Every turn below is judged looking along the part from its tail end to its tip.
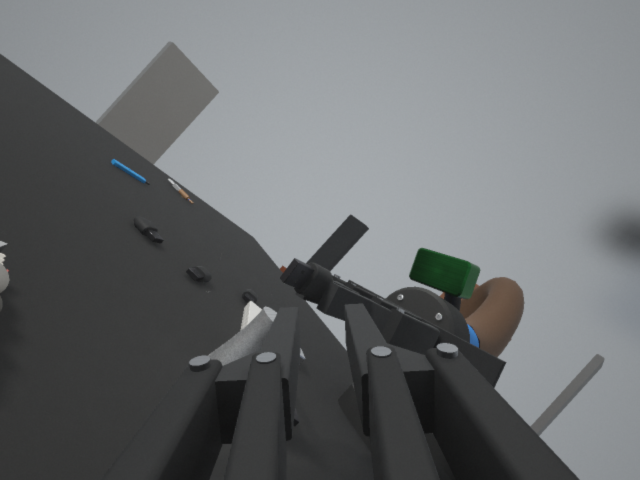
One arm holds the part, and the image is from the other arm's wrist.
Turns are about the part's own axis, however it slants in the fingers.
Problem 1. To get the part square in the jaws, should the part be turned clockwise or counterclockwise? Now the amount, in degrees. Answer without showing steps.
13.0 degrees clockwise
